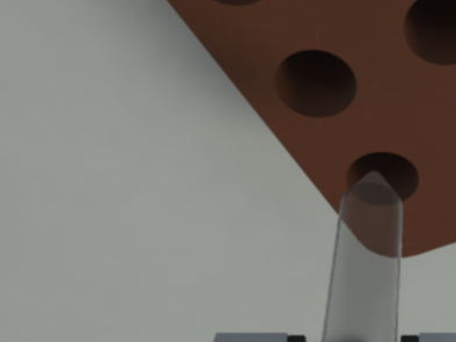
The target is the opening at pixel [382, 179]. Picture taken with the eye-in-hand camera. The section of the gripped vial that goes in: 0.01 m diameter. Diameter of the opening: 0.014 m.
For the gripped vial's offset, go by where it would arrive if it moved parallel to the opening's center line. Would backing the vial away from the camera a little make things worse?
No

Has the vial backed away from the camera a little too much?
No

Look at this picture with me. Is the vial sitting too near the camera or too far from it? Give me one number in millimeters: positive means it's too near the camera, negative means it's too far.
+13.3 mm

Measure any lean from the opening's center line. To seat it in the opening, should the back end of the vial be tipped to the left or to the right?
right

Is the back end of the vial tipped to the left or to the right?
left

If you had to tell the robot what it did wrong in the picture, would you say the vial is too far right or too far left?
I'd say it's too far left.

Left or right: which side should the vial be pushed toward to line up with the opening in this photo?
right

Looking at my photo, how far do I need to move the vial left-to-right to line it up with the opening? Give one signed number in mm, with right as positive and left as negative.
+1.5 mm

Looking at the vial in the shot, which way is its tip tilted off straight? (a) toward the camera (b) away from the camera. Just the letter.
b
